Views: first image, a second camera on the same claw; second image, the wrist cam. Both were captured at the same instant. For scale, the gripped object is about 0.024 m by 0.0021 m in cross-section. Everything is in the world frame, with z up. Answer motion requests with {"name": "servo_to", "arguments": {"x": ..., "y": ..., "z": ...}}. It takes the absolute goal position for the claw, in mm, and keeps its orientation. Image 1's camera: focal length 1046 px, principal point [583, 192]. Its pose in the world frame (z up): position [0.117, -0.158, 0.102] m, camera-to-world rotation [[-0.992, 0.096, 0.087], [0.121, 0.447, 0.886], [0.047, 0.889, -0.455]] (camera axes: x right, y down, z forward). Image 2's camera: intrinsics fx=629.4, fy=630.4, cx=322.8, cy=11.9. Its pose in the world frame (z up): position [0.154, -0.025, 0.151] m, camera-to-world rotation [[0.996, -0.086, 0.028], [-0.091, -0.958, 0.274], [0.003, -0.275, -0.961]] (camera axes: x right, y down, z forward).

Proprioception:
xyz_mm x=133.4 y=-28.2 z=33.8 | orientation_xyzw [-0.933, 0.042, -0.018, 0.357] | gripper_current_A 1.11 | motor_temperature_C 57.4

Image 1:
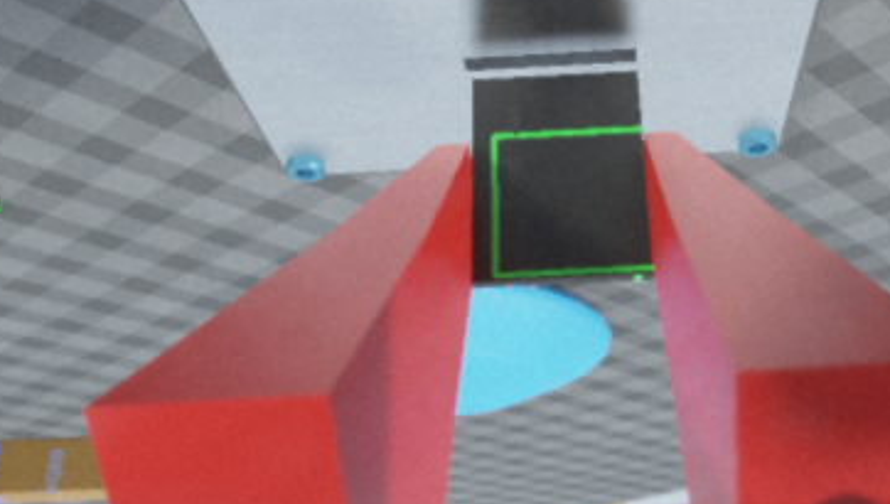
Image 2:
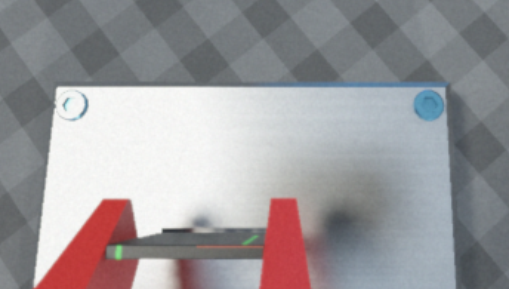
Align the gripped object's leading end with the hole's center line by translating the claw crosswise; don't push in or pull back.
{"name": "servo_to", "arguments": {"x": 134.0, "y": -28.2, "z": 33.8}}
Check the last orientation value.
[-0.933, 0.042, -0.018, 0.357]
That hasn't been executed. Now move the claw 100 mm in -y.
{"name": "servo_to", "arguments": {"x": 133.4, "y": -128.2, "z": 33.8}}
